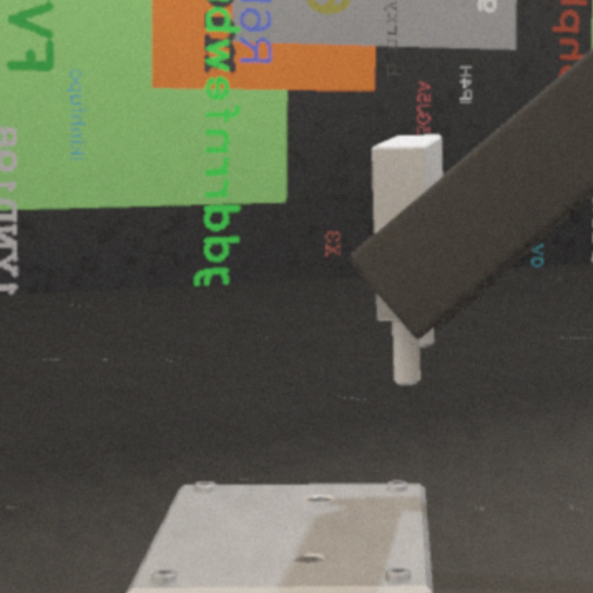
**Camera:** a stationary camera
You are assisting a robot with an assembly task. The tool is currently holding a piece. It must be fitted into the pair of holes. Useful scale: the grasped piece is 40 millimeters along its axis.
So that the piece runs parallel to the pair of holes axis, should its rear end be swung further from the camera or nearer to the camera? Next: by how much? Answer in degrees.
0°
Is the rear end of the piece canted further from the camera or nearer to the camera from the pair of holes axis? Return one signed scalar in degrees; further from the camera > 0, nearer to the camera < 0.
0
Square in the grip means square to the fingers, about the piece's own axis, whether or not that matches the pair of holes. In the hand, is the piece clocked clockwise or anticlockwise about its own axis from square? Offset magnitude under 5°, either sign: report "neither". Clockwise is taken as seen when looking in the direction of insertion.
neither
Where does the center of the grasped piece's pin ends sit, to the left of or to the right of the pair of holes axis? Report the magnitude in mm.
17.9 mm right
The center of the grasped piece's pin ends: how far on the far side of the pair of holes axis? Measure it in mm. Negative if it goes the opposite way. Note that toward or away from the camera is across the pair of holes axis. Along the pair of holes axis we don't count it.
2.5
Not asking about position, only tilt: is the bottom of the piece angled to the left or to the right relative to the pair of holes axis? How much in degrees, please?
2° right
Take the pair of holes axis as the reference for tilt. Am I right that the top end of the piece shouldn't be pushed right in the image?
No
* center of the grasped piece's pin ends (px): (415, 363)
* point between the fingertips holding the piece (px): (396, 298)
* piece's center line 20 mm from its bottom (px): (412, 253)
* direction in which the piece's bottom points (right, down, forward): [0.02, 1.00, 0.06]
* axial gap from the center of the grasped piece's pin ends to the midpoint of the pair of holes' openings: 29.2 mm
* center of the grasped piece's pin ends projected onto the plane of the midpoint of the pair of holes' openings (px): (413, 521)
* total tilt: 2°
